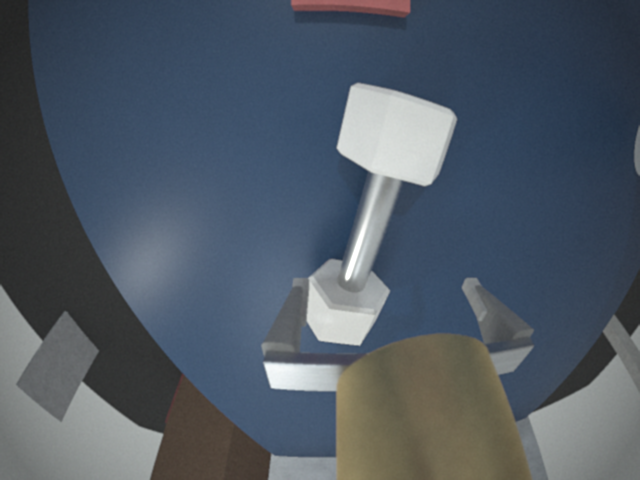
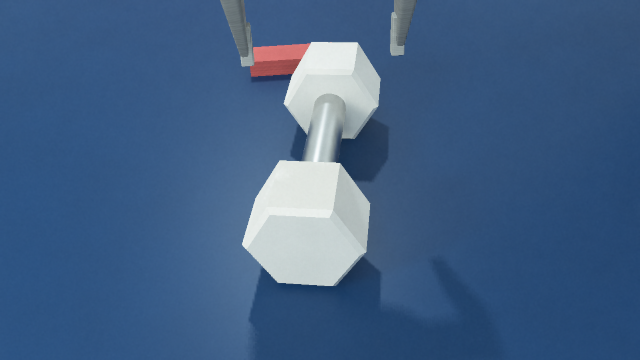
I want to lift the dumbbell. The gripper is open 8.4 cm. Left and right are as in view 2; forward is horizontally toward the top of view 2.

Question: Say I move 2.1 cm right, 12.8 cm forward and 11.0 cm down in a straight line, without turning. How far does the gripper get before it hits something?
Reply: About 10.0 cm
